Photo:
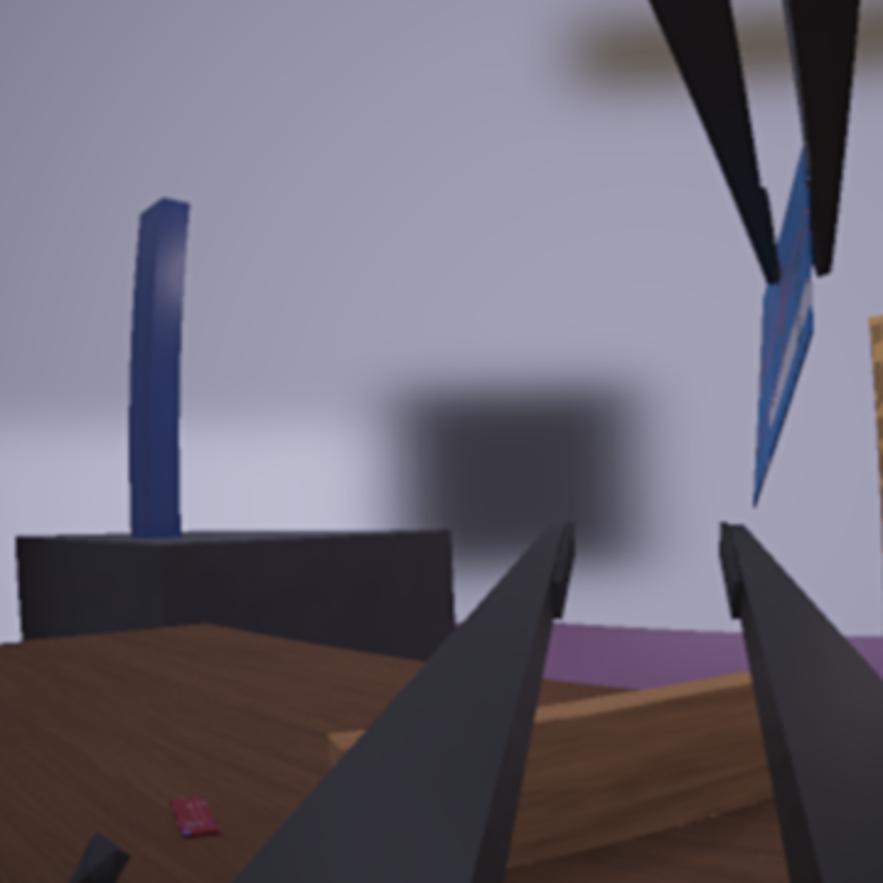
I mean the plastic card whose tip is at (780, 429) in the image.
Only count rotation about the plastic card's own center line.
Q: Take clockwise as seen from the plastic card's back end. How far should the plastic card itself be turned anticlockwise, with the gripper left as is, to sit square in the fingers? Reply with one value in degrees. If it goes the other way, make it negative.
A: -19.1
